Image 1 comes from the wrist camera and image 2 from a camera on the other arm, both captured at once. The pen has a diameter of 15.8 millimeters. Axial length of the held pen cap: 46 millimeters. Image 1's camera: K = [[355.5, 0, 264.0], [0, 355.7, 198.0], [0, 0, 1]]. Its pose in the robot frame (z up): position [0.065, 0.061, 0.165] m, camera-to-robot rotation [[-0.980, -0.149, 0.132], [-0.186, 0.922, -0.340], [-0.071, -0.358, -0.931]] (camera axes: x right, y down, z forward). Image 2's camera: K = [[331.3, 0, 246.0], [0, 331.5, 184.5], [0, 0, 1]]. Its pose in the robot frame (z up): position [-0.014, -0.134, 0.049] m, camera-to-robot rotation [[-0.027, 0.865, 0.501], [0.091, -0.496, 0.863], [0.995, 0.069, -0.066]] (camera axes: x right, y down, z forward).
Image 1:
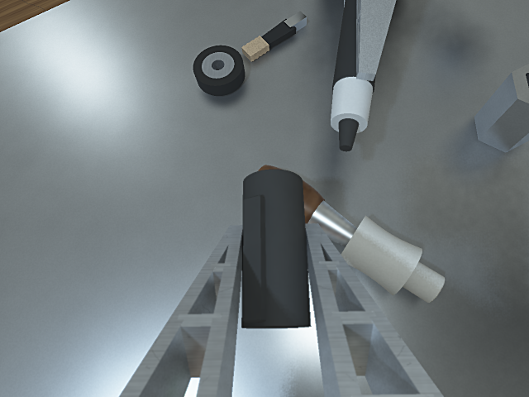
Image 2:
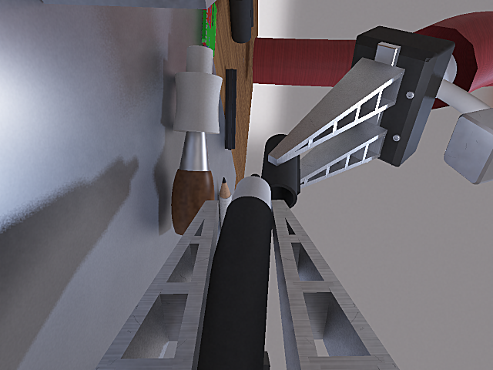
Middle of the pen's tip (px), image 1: [345, 148]
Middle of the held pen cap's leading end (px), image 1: [272, 182]
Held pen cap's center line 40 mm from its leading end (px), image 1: [275, 304]
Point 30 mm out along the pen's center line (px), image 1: [336, 222]
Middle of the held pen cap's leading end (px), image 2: [277, 198]
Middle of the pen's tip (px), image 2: [255, 178]
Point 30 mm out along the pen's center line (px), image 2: [259, 150]
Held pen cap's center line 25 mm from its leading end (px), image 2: [279, 168]
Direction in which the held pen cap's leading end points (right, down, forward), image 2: [-0.11, 0.66, -0.74]
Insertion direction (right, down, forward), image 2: [-0.10, 0.50, -0.86]
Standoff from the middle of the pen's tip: 23.1 mm
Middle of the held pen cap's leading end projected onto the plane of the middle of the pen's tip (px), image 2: [276, 224]
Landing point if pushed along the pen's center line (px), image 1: [284, 124]

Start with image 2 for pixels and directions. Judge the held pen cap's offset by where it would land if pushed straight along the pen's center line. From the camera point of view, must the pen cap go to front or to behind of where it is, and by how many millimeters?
To front, 23.4 mm

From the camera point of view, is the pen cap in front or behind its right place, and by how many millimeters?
Behind, 23.4 mm

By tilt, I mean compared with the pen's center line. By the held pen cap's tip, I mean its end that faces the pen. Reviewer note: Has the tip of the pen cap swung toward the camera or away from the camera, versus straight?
The tip has swung 12° away from the camera.

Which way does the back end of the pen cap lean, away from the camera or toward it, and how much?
Toward the camera, 12 degrees.

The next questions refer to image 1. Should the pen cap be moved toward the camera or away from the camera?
away from the camera

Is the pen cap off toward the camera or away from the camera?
toward the camera

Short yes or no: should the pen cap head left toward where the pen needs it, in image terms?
No

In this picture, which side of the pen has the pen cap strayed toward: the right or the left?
It has strayed toward the left.
